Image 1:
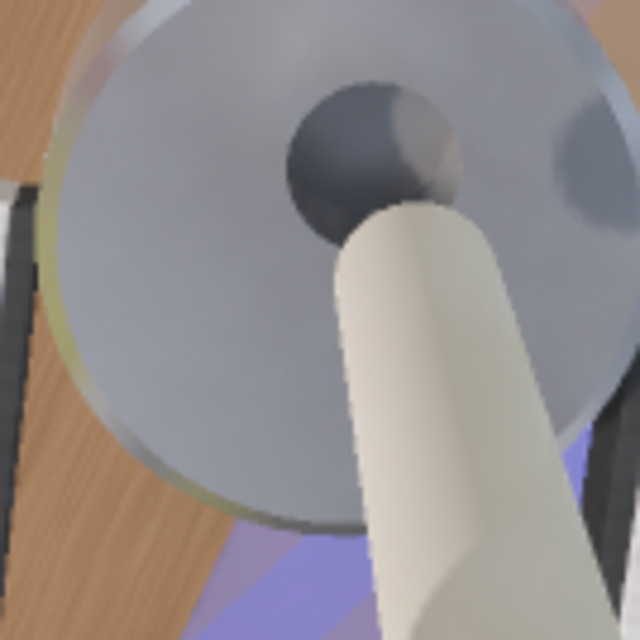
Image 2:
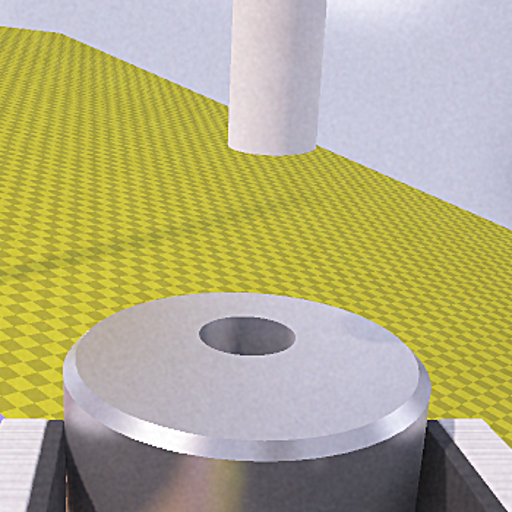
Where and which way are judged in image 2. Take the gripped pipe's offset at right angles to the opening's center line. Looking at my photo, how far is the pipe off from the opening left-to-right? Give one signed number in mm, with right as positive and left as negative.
+2.0 mm

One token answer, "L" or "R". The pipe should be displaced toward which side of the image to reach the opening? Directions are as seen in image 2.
L

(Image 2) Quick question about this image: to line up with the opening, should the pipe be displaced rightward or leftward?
It should be displaced leftward.

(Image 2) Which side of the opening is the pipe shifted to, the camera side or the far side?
The camera side, 1.2 mm.

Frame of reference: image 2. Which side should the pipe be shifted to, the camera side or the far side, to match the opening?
The far side, 1.2 mm.

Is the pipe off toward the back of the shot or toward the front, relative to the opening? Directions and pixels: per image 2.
Toward the front
